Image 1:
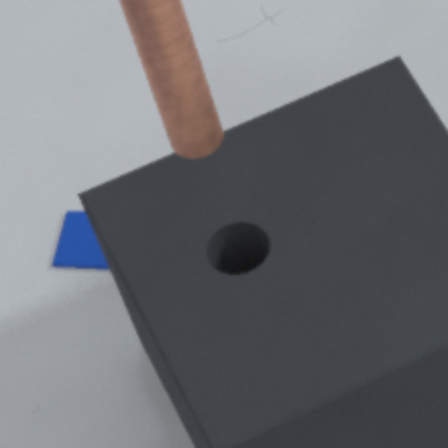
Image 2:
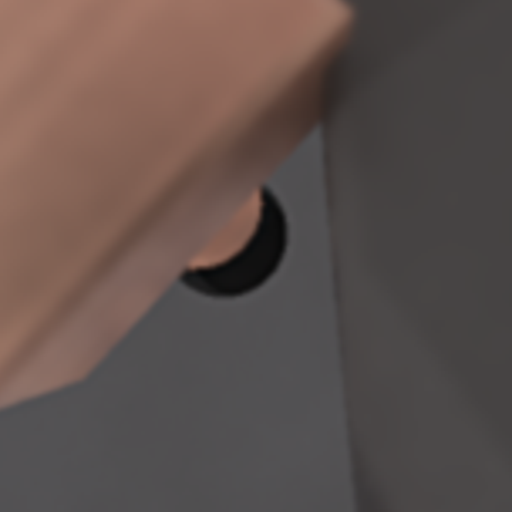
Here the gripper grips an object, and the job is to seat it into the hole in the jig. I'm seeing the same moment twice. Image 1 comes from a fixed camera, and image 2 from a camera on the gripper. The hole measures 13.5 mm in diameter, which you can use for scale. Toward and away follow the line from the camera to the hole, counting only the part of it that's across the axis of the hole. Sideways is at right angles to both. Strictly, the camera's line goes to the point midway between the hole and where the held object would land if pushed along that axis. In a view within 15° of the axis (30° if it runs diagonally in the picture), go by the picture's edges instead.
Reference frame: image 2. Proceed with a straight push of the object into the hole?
Yes. It's lined up and straight, so guide it straight in.
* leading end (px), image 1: (196, 137)
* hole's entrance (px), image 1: (238, 248)
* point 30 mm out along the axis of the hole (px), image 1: (209, 161)
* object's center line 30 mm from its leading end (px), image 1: (162, 35)
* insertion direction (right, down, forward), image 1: [0.02, 0.53, 0.85]
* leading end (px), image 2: (194, 201)
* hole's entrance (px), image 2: (223, 233)
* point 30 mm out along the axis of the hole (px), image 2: (200, 219)
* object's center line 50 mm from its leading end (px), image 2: (106, 134)
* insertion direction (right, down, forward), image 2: [0.00, -0.03, 1.00]
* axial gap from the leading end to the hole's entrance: 39.0 mm
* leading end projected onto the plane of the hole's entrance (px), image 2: (226, 224)
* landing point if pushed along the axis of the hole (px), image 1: (235, 251)

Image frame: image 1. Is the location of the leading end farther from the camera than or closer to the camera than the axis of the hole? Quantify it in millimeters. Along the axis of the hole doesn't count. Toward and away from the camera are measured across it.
closer, 0.6 mm

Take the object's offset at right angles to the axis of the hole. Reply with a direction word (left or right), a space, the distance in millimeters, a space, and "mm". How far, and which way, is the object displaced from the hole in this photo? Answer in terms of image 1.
left 0.8 mm
